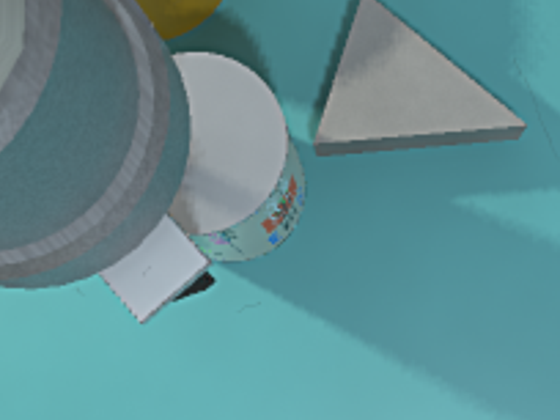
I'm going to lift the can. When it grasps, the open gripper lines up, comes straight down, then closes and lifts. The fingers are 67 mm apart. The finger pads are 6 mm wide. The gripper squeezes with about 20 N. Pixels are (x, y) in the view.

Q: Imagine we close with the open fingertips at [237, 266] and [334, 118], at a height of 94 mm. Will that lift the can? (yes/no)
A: no
